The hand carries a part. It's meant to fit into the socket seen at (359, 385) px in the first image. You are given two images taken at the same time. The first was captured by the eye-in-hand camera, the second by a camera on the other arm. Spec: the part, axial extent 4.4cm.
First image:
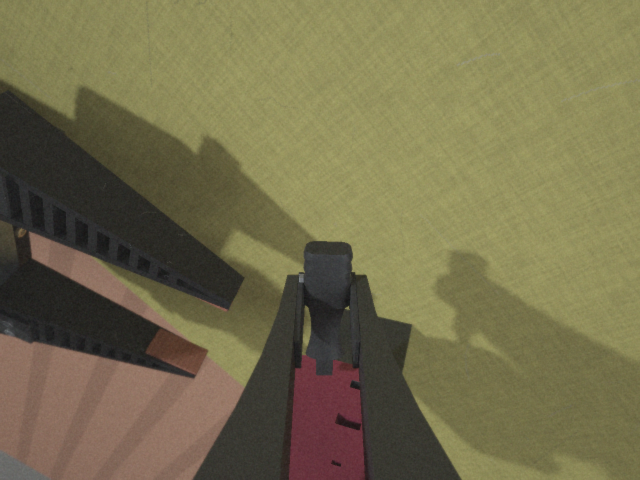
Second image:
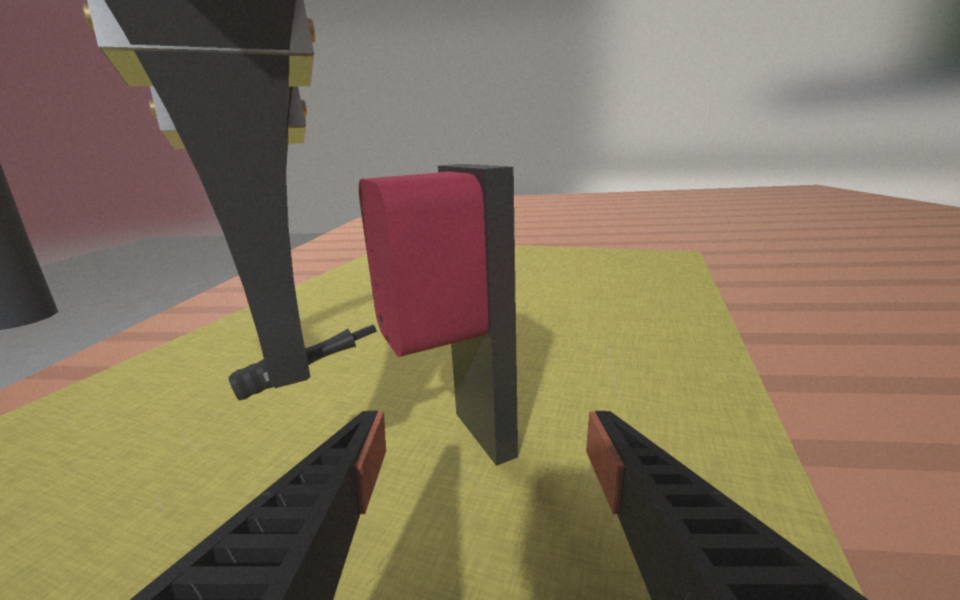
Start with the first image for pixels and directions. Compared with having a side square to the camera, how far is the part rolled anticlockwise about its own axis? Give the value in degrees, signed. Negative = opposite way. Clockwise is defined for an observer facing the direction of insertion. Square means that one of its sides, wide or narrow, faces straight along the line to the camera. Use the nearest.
1

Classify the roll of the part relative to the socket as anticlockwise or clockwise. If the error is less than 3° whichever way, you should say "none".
Anticlockwise

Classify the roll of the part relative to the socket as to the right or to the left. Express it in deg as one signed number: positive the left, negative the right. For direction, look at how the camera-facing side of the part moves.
-18

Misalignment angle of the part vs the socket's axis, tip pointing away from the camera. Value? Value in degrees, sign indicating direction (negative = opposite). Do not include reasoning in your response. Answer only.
-11

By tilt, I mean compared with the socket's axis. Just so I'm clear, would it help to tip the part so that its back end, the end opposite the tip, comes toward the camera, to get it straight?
Yes

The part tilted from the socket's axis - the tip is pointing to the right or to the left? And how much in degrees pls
1° left

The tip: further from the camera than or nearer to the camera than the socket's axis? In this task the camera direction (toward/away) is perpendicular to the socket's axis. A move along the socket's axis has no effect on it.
Further

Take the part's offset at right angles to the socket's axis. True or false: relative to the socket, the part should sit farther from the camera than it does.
False

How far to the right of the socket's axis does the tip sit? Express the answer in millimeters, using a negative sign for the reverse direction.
-11

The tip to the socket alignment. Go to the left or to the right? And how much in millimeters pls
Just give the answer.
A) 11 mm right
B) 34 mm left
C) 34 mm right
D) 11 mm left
A
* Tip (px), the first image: (324,372)
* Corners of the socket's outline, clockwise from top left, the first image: (352,380), (368,384), (366,391), (349,386)
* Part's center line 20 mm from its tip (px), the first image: (325,320)
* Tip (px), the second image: (374,327)
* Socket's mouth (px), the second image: (381,319)
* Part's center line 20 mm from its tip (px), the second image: (315,353)
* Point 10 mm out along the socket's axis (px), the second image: (353,325)
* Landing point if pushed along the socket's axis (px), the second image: (388,324)
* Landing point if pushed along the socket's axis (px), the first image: (324,381)
